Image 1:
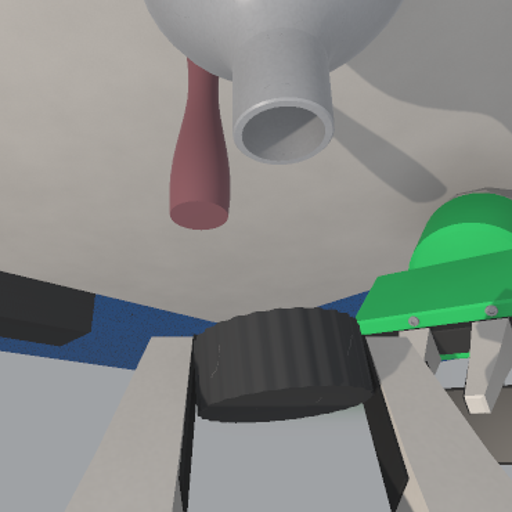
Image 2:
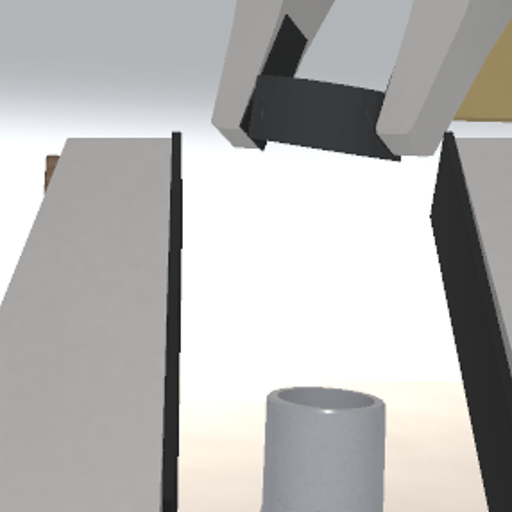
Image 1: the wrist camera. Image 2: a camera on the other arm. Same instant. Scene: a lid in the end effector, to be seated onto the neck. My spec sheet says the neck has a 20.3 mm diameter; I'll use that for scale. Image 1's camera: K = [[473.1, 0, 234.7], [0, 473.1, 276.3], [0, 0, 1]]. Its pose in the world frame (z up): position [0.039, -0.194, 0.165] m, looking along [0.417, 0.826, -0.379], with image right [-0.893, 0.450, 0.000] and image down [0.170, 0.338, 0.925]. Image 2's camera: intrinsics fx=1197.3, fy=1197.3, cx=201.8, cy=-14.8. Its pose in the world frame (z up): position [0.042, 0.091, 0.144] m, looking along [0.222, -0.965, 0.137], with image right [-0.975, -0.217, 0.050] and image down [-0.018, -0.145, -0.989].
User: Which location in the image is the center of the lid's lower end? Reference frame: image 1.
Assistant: (275, 338)

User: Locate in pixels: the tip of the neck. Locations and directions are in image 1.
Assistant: (283, 135)

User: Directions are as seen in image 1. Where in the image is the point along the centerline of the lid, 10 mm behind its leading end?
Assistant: (284, 399)

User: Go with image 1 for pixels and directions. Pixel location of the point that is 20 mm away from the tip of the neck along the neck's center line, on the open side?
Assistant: (287, 223)

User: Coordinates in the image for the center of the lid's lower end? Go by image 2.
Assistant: (323, 149)

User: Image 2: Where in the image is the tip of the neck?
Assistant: (326, 398)

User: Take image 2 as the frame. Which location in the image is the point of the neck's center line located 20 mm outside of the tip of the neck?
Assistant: (330, 278)

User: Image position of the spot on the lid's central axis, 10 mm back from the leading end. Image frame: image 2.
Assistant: (331, 93)

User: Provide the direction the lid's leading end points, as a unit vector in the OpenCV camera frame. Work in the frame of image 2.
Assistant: [-0.16, 0.98, -0.13]

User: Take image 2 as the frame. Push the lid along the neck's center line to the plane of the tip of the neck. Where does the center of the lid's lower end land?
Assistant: (314, 394)

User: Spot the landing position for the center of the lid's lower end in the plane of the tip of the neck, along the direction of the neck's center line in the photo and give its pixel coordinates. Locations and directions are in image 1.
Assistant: (268, 132)

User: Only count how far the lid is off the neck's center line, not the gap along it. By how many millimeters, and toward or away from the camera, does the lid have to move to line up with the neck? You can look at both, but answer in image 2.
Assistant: 2 mm toward the camera.

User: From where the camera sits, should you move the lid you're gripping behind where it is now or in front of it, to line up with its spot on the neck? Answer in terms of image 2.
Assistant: In front

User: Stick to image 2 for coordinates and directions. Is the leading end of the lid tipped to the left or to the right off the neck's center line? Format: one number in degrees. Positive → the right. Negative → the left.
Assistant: -6

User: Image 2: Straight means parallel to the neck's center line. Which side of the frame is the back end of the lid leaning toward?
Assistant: Right

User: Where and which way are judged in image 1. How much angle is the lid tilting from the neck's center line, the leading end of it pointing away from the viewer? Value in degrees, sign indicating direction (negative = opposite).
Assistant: 3
